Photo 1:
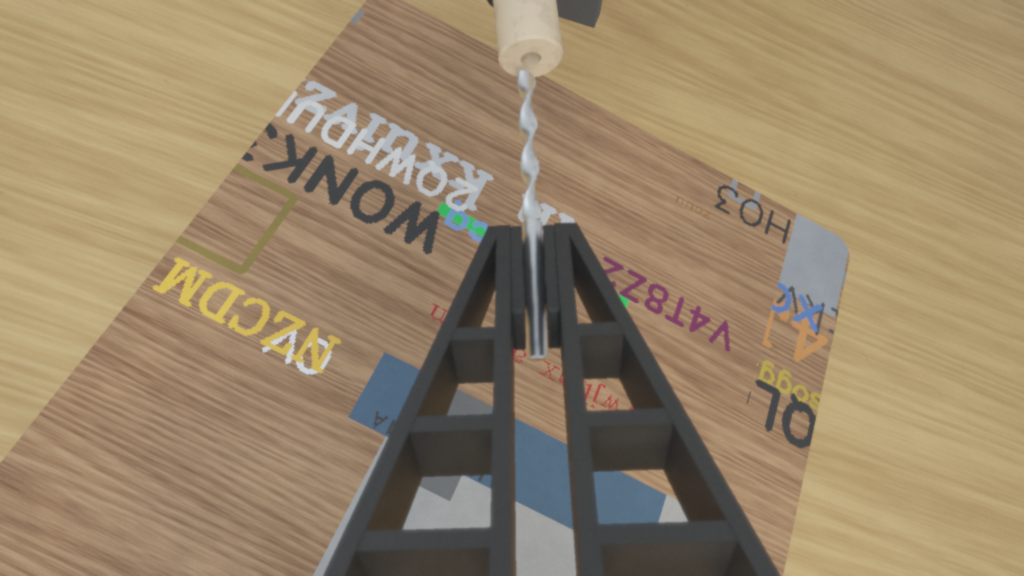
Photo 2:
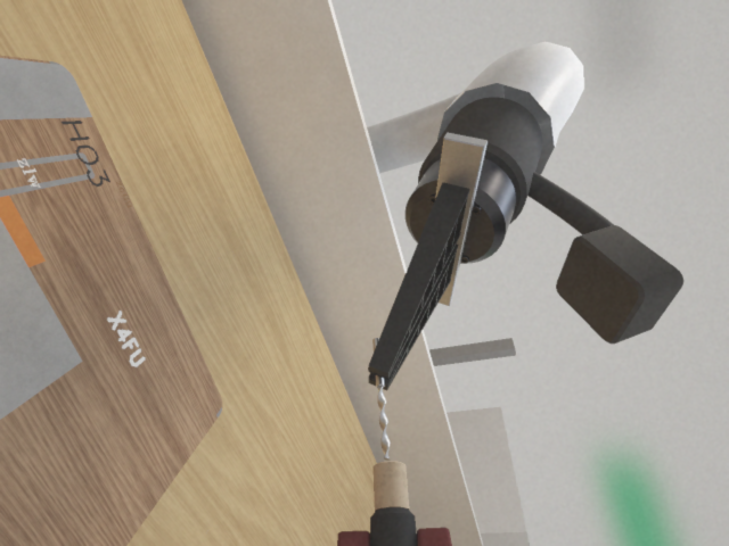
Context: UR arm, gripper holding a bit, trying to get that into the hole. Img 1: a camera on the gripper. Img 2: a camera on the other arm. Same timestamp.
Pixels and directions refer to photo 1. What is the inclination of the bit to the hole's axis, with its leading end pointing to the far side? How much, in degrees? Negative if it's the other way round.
-2

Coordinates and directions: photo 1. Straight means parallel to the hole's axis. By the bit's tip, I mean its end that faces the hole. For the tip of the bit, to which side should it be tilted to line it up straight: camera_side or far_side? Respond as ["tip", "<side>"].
["tip", "far_side"]

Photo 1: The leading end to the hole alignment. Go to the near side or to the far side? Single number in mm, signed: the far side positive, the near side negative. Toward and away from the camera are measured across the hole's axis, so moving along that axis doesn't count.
-0.6

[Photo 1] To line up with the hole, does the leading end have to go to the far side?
No

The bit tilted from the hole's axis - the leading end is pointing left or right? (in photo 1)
Right
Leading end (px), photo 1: [526, 73]
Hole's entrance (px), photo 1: [530, 59]
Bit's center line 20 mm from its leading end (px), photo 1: [530, 183]
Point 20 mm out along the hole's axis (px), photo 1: [542, 165]
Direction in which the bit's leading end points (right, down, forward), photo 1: [-0.03, -0.95, 0.30]
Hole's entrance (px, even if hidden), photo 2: [389, 465]
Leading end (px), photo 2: [386, 459]
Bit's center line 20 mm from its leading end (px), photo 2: [381, 402]
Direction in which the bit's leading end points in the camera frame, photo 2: [0.05, 0.72, -0.69]
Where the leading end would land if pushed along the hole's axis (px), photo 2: [387, 466]
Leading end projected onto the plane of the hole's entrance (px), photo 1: [524, 62]

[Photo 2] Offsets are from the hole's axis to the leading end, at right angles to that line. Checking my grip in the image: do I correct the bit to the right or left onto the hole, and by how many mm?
Right, 0.7 mm

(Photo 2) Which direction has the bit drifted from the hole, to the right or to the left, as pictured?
It has drifted to the left.
